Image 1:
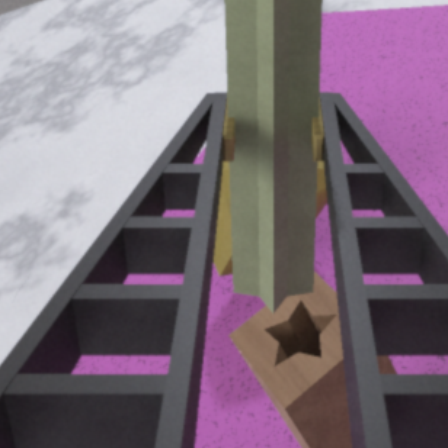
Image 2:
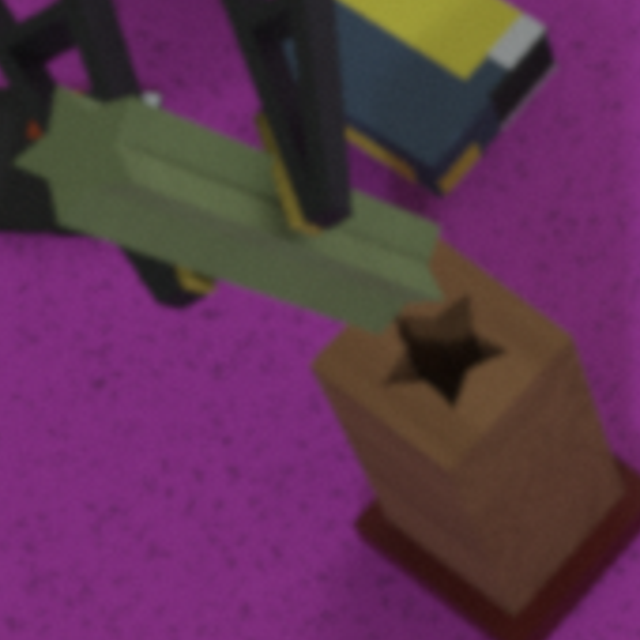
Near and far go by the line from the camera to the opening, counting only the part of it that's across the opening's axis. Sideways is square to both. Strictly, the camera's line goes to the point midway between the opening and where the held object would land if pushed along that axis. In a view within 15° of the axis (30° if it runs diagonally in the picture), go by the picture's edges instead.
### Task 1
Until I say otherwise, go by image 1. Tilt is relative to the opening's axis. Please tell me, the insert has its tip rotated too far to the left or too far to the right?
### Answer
Too far to the left.
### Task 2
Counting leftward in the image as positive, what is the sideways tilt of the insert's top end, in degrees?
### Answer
-22°
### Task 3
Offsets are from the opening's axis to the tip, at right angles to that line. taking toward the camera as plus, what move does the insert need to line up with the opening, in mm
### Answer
-3 mm
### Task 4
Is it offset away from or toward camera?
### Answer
Toward
